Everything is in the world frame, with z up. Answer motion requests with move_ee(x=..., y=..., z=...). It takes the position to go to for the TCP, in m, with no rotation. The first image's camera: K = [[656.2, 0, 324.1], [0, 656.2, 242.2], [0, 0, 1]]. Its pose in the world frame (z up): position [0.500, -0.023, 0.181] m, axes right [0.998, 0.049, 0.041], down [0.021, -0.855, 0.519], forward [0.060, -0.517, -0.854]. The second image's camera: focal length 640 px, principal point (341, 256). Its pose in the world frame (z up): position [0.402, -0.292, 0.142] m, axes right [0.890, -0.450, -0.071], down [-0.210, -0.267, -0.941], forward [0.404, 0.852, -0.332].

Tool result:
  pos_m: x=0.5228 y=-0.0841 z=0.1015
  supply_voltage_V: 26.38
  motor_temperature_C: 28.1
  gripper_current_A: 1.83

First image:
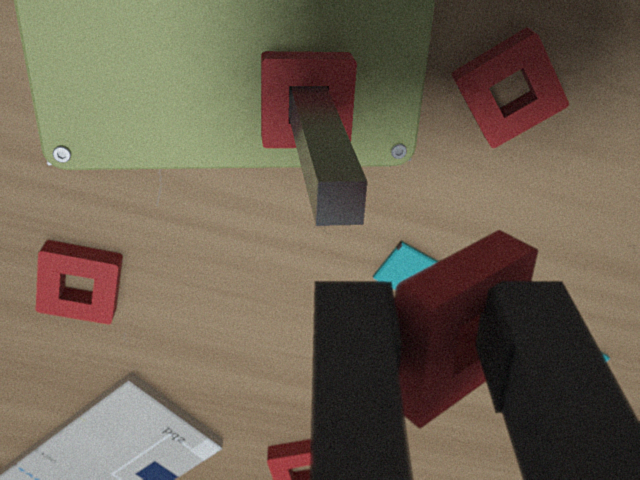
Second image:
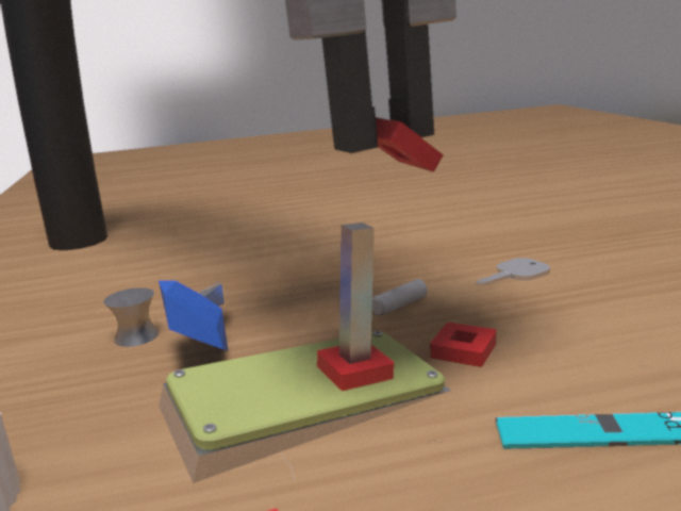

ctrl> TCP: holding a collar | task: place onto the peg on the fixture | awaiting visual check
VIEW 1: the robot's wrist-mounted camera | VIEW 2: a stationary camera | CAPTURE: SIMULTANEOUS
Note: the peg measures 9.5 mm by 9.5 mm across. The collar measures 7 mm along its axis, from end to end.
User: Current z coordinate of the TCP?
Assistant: 0.1015

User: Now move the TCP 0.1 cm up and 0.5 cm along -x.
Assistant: move_ee(x=0.5178, y=-0.0841, z=0.1025)
